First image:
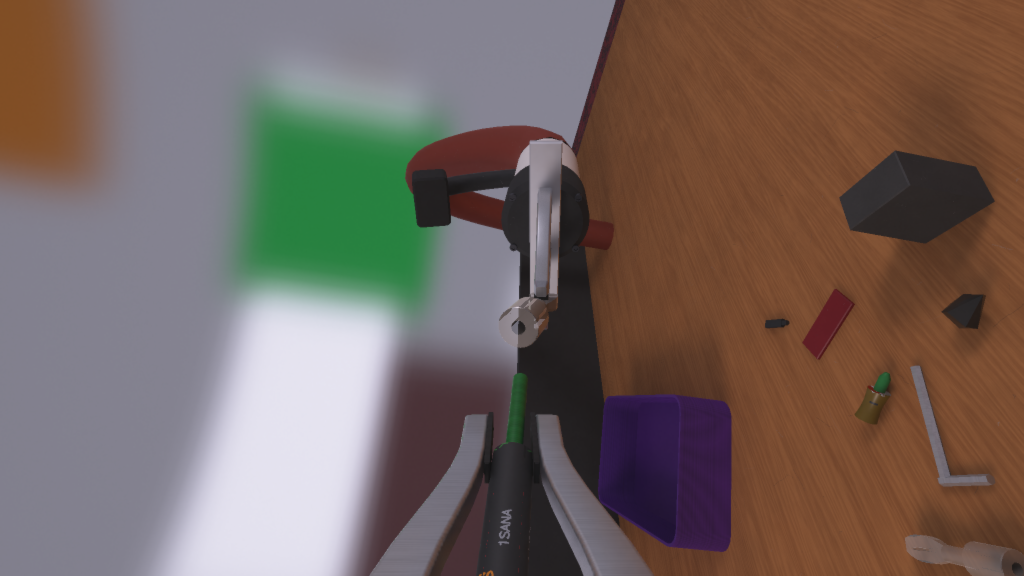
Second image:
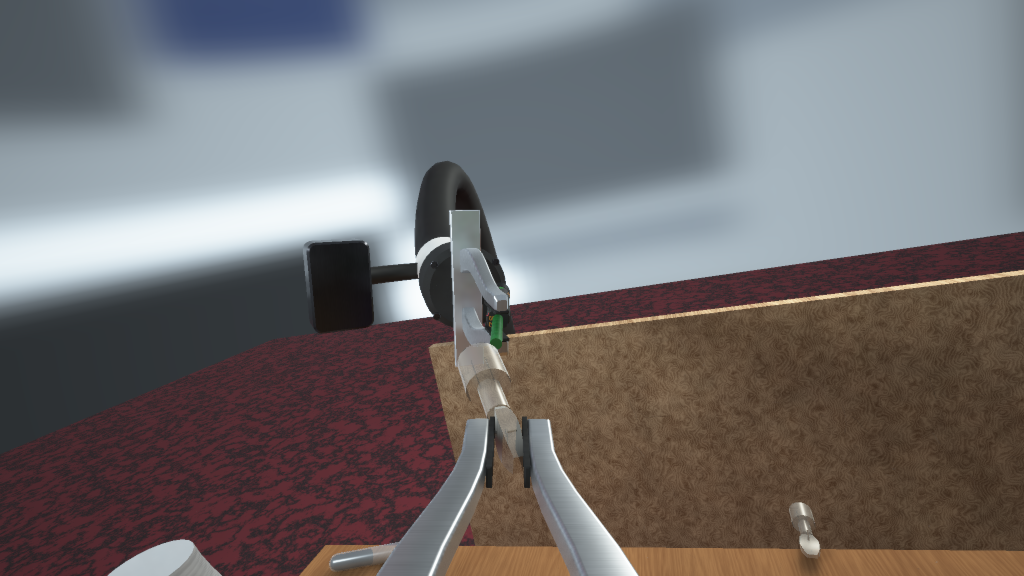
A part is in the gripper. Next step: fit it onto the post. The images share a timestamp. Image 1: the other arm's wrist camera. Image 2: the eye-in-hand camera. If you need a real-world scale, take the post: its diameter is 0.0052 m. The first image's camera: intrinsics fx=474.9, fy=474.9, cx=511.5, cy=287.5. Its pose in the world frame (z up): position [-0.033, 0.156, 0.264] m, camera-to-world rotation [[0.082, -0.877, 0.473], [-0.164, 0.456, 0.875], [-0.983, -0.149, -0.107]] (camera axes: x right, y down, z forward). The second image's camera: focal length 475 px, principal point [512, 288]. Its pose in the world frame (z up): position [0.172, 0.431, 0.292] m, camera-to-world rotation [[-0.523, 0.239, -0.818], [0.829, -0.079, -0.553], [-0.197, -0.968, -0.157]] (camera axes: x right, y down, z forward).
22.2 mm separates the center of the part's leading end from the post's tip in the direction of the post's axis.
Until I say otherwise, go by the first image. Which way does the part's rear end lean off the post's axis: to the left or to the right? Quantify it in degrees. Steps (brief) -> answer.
Leading end at [518, 327]
30 mm back along its center line: [537, 307]
If it were straight, that would be at [522, 288]
The difference has a component of 16.8 px to the right
At about 2.3 px/mm, that's 16.8 / 2.3 = 7.3 mm
Its rear end leans asin(7.3 / 30) = 14° that way, so its leading end points to the left
Answer: right, 14 degrees

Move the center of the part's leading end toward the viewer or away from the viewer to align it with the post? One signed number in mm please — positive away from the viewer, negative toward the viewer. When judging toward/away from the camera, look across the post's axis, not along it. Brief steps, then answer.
The first image: leading end at [518, 327], post at [520, 378]
The second image: leading end at [478, 360], post at [496, 343]
Let g be the gap along the axis, d the offset away from the first image's camera, and s the offset to the right in the first image
s ≈ -2.7 mm
In the first image it looks 18.8 mm out along the axis: 0.65 g - 0.76 d - 0.01 s = 18.8
In the second image it looks -6.1 mm across the axis (right is positive): 0.99 d + 0.17 s = -6.1
Solving: g = 22.2 mm, d = -5.7 mm
Answer: 5.7

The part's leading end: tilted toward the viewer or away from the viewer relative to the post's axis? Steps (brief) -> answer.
Leading end at [518, 327]
30 mm back along its center line: [537, 307]
If it were straight, that would be at [522, 288]
The difference has a component of 15.1 px away from the viewer
At about 1.97 px/mm, that's 15.1 / 1.97 = 7.7 mm
Its rear end leans asin(7.7 / 30) = 15° that way, so its leading end points toward the viewer
Answer: toward
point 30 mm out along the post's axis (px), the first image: [525, 329]
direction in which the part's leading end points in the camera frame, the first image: [-0.30, 0.22, -0.93]
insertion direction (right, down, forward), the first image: [-0.08, 0.49, -0.87]
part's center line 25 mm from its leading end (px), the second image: [495, 403]
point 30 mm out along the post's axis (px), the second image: [493, 374]
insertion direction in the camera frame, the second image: [-0.01, -0.25, 0.97]
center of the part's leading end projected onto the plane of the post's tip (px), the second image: [481, 339]
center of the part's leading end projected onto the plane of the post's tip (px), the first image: [513, 364]
